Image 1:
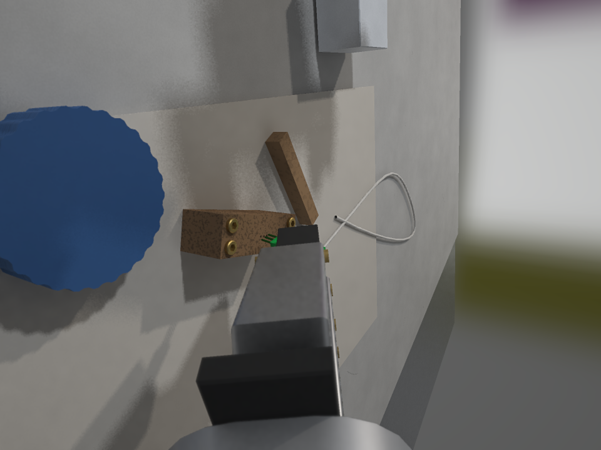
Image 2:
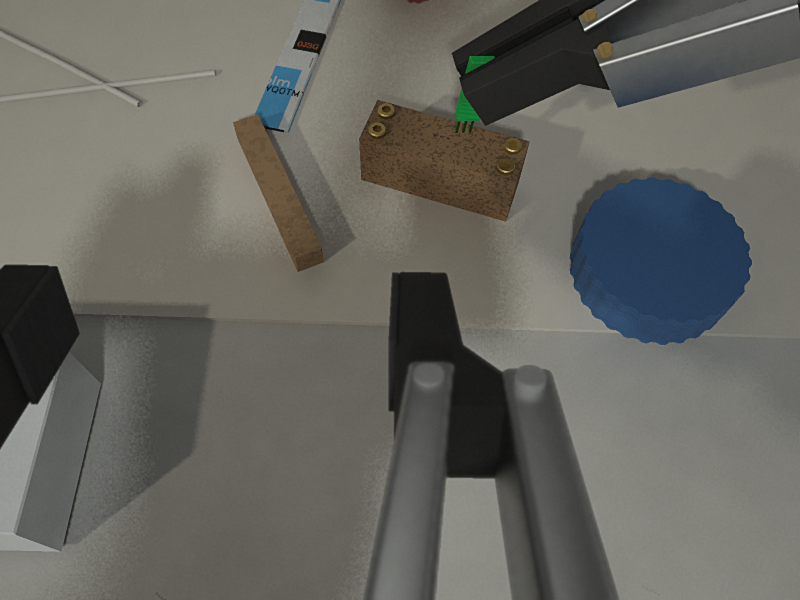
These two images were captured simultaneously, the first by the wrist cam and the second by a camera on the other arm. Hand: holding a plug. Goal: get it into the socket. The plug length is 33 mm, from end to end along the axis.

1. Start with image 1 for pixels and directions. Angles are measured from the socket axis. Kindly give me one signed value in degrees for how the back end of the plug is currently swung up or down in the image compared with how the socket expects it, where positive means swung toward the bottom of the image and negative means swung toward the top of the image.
+7°
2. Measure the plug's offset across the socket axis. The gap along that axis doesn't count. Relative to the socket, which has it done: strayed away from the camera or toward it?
toward
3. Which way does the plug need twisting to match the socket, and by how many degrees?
Clockwise, 28°
